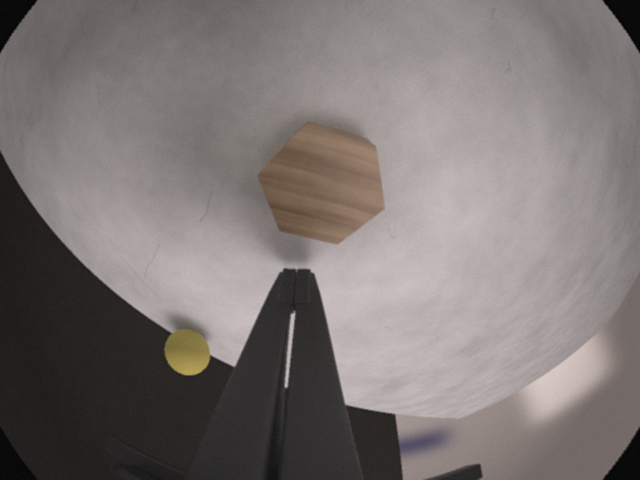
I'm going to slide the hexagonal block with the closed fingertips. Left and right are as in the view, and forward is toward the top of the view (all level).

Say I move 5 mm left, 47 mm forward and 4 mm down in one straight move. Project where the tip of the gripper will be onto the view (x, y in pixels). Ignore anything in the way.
(279, 180)

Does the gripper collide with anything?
Yes
